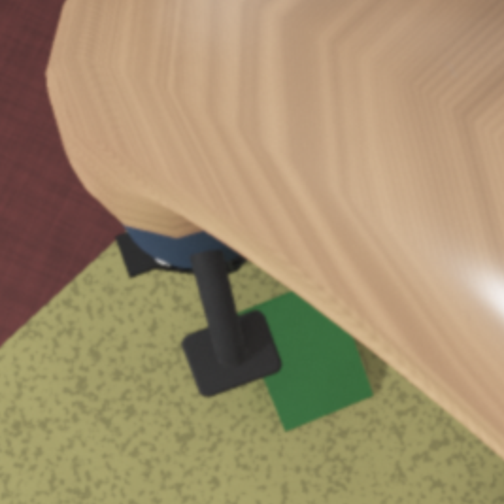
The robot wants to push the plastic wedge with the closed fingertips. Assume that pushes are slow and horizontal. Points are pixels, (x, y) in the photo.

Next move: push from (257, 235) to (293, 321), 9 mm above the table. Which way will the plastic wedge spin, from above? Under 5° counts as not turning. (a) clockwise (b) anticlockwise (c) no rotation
c
